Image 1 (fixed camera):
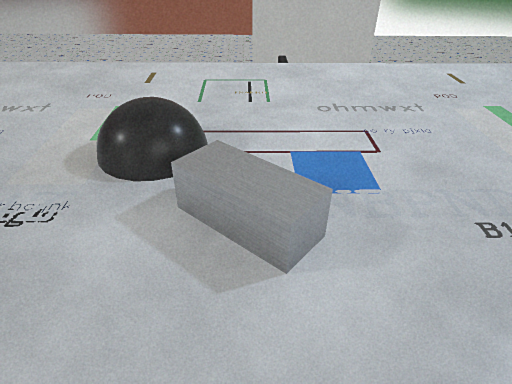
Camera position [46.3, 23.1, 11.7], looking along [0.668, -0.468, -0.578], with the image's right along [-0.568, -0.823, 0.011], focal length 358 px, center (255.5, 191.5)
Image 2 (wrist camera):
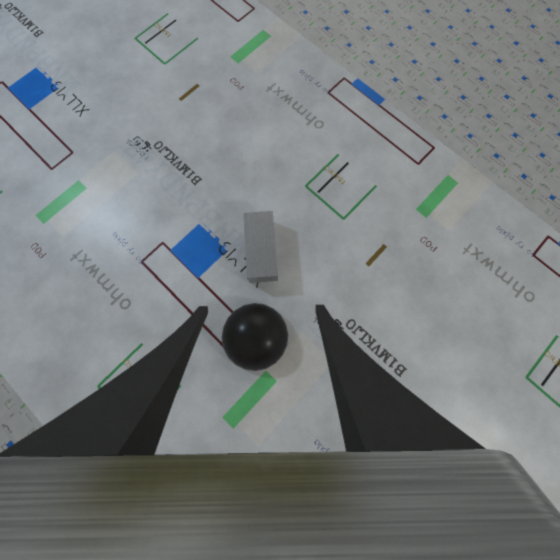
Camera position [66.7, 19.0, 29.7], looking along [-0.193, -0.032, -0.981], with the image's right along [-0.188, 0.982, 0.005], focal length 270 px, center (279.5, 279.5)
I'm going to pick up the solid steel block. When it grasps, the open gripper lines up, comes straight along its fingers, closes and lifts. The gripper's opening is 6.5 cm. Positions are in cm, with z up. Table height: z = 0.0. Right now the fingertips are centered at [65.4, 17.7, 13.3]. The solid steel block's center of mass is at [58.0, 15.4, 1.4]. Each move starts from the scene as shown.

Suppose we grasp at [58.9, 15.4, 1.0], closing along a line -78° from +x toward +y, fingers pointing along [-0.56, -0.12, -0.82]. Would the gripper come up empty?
No.

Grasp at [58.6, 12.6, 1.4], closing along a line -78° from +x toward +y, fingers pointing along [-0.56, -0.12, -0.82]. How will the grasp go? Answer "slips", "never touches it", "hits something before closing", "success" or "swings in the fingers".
hits something before closing

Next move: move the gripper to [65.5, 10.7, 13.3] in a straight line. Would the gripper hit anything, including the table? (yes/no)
no

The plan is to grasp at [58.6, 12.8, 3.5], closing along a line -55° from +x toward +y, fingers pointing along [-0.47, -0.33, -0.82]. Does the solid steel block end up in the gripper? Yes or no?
No

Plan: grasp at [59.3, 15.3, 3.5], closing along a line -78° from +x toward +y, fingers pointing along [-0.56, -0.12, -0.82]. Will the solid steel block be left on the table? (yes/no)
yes

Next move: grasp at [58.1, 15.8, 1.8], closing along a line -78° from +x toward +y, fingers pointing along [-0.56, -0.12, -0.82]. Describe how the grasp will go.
It's held firmly, and lifts cleanly.

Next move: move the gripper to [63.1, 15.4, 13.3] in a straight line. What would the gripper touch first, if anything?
Nothing

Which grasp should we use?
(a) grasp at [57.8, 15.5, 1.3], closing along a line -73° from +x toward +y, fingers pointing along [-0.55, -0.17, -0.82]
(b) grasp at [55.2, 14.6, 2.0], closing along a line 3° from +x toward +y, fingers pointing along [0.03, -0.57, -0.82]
(a)

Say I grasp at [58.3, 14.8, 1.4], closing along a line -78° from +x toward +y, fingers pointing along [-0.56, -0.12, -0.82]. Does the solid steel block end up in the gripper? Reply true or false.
true

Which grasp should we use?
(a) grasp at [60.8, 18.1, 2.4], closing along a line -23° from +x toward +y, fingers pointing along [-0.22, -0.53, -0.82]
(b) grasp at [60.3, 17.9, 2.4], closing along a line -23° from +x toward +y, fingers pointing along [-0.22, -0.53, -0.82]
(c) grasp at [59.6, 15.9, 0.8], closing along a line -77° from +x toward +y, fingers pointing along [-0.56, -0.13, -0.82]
(c)

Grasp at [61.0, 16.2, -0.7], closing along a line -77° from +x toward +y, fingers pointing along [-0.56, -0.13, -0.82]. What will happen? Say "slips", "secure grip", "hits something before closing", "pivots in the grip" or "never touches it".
hits something before closing

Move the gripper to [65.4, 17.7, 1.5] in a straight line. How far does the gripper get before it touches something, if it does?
About 10.6 cm
